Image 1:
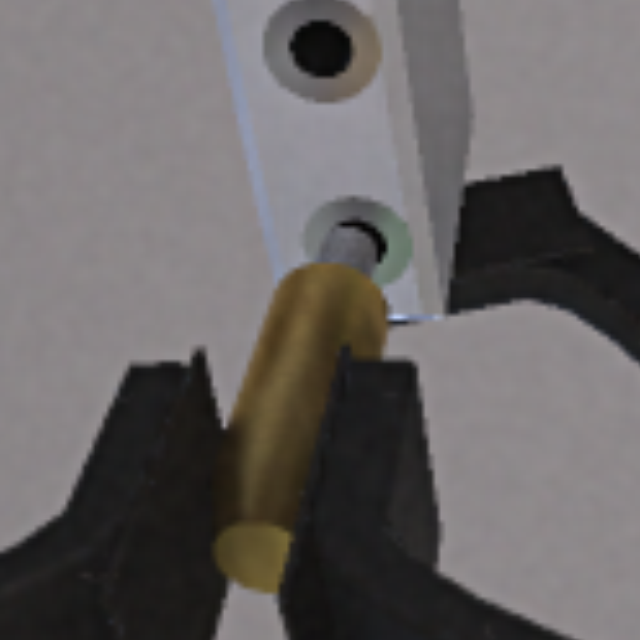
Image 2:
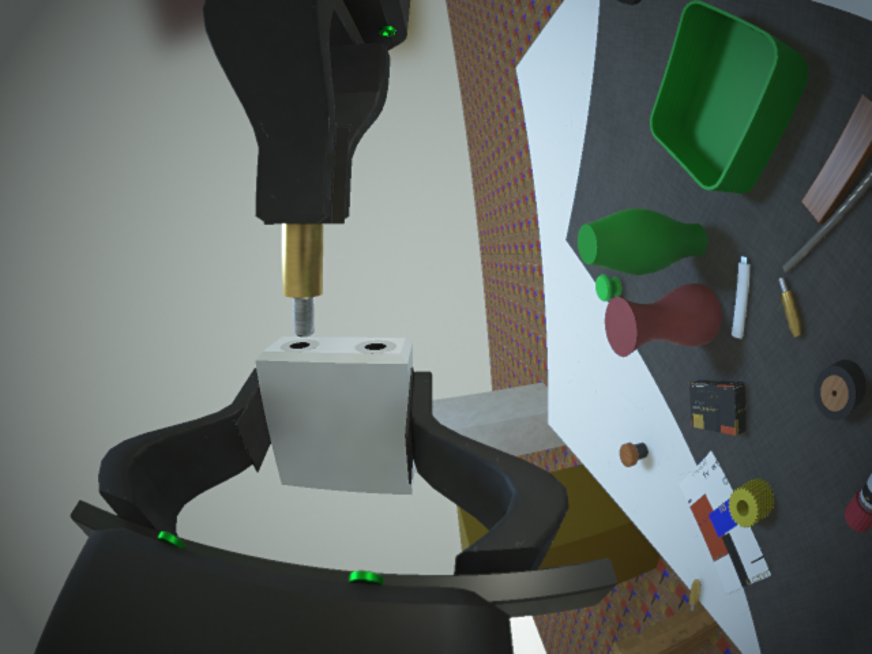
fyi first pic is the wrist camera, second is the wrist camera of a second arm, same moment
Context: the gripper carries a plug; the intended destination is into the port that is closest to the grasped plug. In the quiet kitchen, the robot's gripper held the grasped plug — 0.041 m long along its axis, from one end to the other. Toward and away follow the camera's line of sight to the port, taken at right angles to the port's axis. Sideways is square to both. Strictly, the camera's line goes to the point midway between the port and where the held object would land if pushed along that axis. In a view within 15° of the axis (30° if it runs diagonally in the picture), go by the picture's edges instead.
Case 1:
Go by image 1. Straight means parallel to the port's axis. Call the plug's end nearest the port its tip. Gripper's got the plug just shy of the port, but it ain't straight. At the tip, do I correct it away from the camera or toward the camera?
Toward

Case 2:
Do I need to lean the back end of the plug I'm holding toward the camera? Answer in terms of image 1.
No.

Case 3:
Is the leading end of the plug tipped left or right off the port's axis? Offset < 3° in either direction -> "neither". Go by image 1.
neither

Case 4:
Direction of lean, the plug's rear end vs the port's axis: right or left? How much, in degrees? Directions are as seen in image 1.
Left, 1°
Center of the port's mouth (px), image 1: (357, 244)
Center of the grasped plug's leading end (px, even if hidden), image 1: (350, 247)
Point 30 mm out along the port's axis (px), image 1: (307, 459)
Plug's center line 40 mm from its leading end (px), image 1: (265, 544)
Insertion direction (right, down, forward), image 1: [-0.03, -0.55, 0.84]
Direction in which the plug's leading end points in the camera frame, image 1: [-0.02, -0.51, 0.86]
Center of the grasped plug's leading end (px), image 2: (304, 335)
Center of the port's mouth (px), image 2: (299, 345)
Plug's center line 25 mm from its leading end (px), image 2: (302, 239)
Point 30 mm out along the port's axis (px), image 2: (291, 231)
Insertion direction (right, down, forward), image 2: [0.00, 0.96, 0.27]
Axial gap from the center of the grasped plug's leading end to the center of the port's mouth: 2.9 mm
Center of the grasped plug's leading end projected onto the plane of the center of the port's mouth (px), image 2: (305, 345)
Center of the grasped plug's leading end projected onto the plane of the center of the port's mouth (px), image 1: (354, 230)
